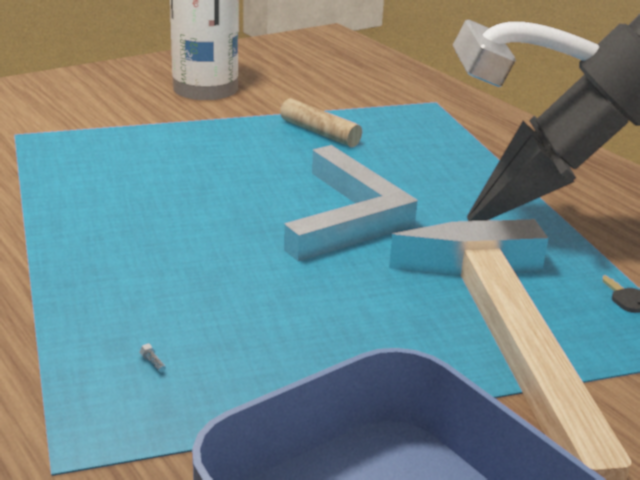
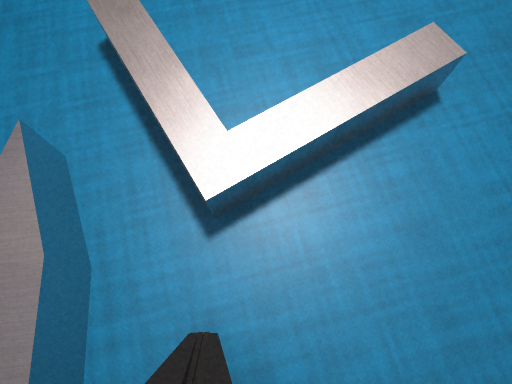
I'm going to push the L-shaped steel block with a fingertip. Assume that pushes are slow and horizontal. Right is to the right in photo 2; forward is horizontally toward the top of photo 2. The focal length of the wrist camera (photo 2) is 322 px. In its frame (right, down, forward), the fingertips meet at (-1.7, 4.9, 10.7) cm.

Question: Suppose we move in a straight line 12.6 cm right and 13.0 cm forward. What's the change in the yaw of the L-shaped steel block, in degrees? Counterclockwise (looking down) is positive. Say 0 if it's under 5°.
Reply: 0

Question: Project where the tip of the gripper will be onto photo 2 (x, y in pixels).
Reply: (487, 35)

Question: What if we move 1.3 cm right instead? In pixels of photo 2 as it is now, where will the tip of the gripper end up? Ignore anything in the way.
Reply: (242, 339)
